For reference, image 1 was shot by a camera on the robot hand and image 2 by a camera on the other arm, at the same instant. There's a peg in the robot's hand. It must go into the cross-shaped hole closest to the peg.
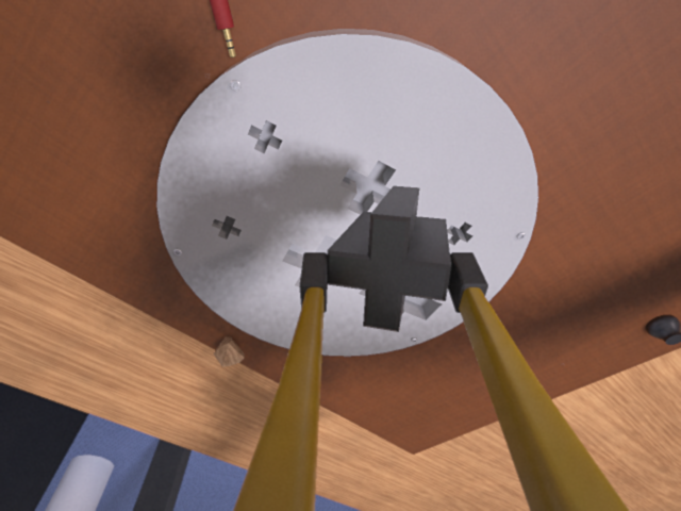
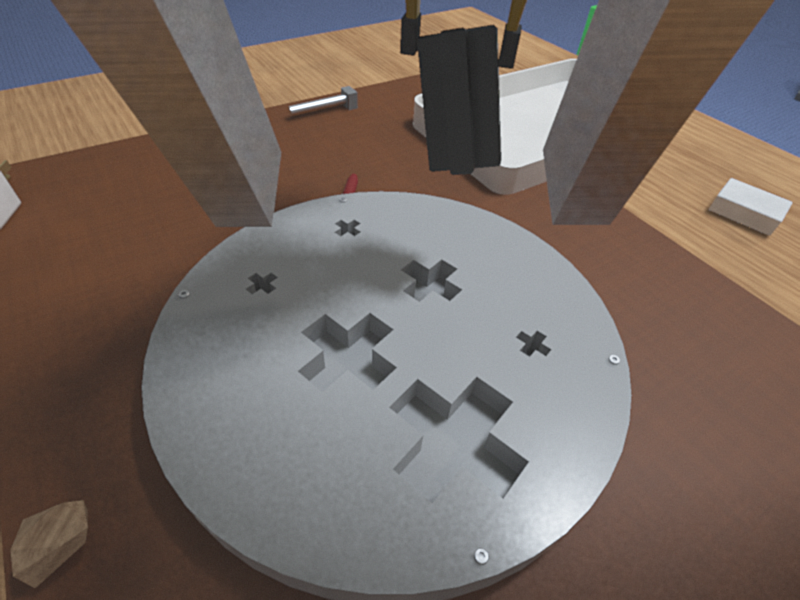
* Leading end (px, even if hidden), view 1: x=402, y=226
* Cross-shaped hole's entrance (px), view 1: x=370, y=190
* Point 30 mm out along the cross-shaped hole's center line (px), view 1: x=374, y=214
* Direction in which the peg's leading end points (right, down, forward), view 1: [0.24, -0.30, 0.92]
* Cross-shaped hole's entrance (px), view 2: x=431, y=279
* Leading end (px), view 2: x=465, y=167
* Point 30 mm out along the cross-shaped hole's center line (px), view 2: x=436, y=242
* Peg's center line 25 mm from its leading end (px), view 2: x=462, y=117
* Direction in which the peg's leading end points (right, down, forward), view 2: [0.12, 0.90, 0.43]
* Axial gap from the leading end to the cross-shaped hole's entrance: 69 mm
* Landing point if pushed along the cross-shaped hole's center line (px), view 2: x=449, y=262
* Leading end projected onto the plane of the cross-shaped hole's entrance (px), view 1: x=387, y=163

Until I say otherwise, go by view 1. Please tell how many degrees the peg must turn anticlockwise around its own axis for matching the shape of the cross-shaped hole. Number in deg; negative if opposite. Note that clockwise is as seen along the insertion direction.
-28

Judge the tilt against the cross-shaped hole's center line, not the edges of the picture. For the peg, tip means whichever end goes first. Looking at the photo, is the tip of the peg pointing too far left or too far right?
It's pointing too far right.

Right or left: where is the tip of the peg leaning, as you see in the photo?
right

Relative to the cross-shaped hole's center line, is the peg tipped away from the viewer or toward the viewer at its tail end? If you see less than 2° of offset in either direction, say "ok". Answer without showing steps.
Toward

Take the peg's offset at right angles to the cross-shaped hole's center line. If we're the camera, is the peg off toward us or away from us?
toward us

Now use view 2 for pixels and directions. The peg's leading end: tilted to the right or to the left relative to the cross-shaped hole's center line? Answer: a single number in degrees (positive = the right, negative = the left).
13

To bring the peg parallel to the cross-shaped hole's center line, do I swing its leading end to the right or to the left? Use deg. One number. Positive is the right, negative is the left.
-13
